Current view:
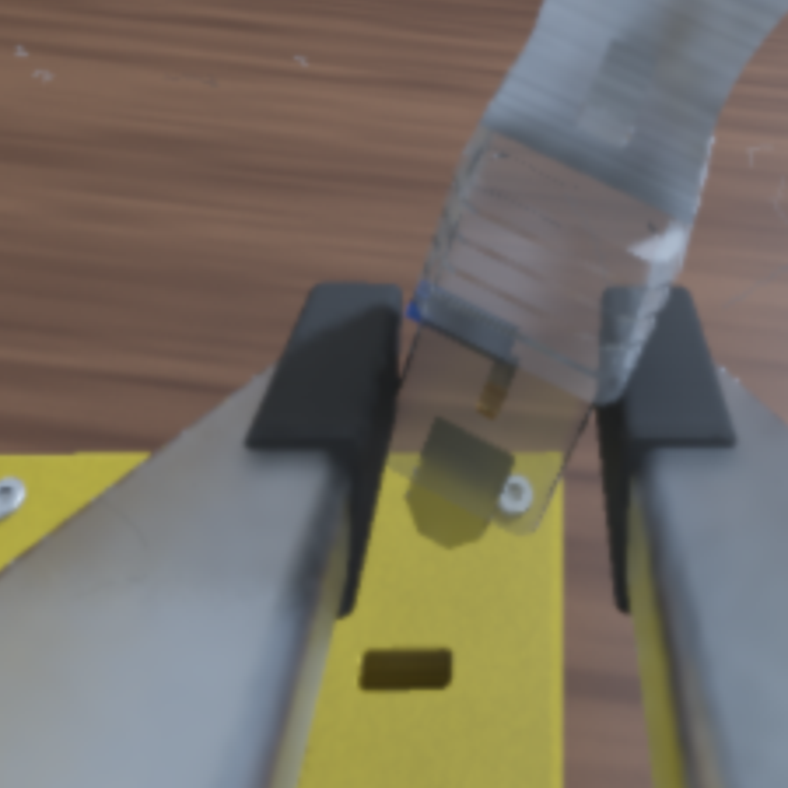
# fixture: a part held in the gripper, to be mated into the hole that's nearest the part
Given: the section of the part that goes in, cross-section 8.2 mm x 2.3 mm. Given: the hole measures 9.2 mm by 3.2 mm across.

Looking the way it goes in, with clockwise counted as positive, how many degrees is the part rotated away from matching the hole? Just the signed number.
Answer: +19

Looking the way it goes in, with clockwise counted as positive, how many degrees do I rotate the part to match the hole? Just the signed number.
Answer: -19

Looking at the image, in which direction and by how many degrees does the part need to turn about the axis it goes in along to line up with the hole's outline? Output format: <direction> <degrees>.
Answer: counterclockwise 19

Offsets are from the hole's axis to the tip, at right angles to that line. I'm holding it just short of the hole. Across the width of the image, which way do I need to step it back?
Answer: To the left.

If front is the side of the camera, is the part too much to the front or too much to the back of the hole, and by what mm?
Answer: Too much to the back, 3.7 mm.

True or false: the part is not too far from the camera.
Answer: False

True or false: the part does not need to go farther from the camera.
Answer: True

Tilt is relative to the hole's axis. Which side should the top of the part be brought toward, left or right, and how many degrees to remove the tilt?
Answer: Left, 13°

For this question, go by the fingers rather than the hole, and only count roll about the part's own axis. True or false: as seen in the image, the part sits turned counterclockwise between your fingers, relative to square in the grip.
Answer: False

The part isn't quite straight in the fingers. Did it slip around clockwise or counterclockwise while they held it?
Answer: It slipped around clockwise, 19 degrees.
